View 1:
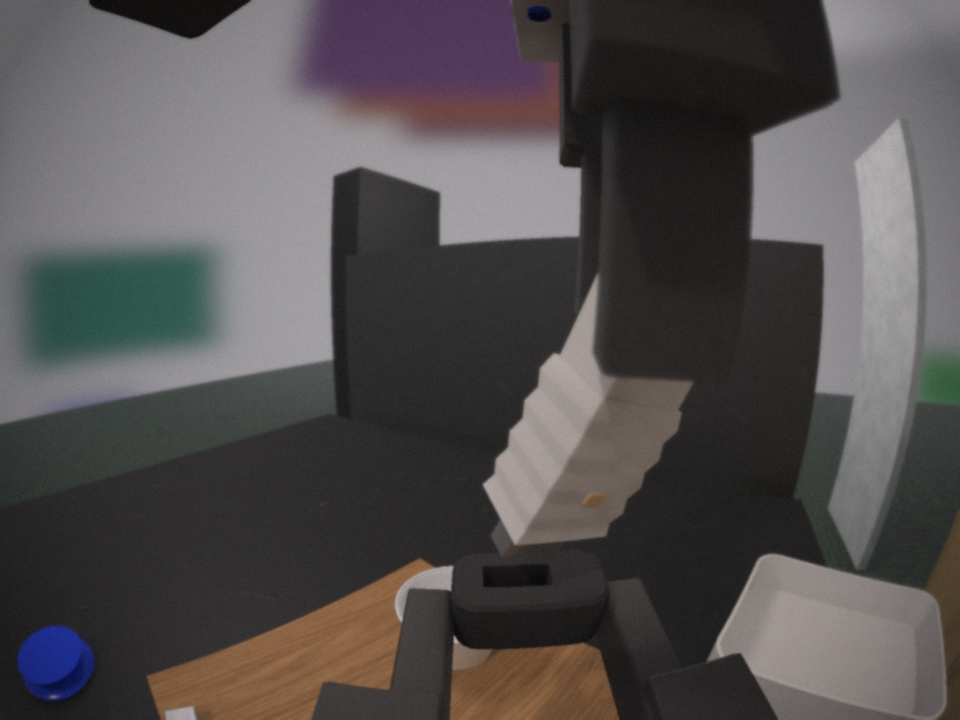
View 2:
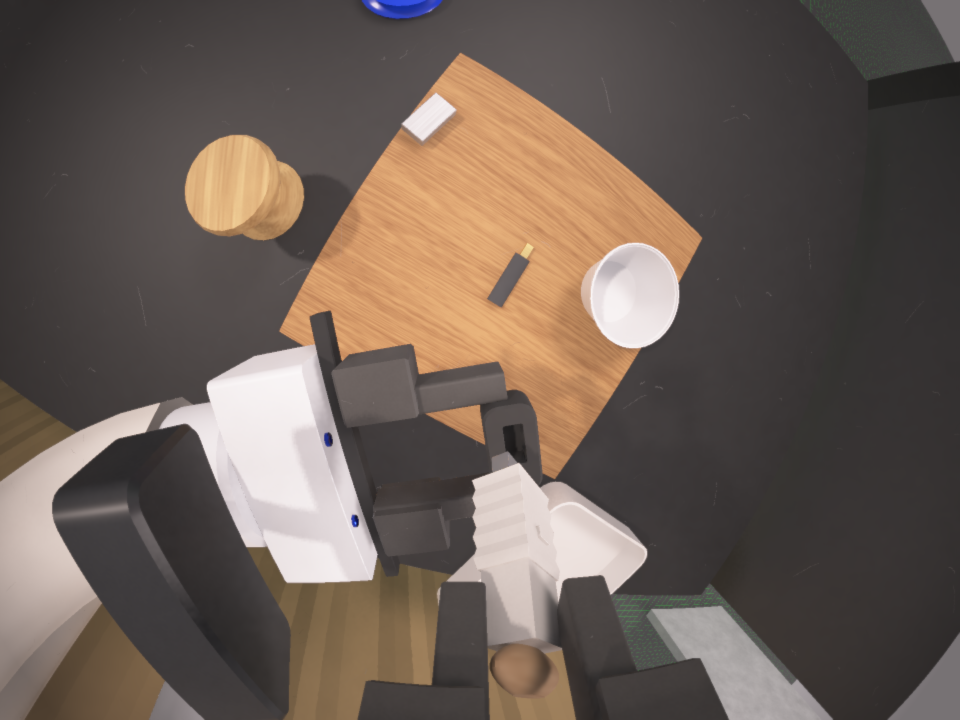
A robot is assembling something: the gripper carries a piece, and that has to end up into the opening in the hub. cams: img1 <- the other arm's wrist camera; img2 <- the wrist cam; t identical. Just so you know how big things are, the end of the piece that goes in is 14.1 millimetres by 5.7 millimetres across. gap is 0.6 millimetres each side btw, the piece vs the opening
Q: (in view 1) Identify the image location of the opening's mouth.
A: x=517, y=575

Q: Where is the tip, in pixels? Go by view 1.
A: x=524, y=545

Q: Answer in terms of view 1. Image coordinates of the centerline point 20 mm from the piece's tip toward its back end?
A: x=571, y=471

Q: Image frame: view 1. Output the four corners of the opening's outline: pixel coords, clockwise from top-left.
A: x=482, y=565, x=548, y=563, x=552, y=584, x=483, y=587

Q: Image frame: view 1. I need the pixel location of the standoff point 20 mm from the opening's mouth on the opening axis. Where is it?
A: x=521, y=507

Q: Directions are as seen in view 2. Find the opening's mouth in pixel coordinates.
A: x=515, y=445

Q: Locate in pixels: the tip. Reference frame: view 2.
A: x=509, y=465

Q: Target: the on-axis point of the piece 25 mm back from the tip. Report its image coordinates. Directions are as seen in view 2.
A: x=516, y=533

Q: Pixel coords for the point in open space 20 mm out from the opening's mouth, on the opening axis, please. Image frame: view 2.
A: x=523, y=473

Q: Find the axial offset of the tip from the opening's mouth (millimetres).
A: 12.6

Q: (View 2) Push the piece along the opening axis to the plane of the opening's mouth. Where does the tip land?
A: x=505, y=448

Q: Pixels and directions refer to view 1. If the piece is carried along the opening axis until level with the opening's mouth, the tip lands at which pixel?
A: x=521, y=586

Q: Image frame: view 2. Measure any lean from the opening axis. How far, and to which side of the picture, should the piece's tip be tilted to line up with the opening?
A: 7.3° to the left

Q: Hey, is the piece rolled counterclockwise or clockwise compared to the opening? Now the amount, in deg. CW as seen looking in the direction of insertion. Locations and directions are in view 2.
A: 22.2° counterclockwise

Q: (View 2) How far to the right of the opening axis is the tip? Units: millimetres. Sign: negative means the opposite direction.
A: -3.5

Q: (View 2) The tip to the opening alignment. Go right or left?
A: right

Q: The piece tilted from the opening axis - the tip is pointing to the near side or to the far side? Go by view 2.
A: near side

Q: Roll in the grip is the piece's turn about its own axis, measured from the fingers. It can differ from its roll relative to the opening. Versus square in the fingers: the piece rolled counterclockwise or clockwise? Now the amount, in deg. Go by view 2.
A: 30.3° counterclockwise

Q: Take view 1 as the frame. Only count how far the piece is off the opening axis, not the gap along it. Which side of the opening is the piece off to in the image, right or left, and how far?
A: Right, 1.1 mm

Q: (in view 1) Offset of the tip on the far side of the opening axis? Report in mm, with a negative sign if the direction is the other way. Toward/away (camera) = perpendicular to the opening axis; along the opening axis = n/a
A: -3.4
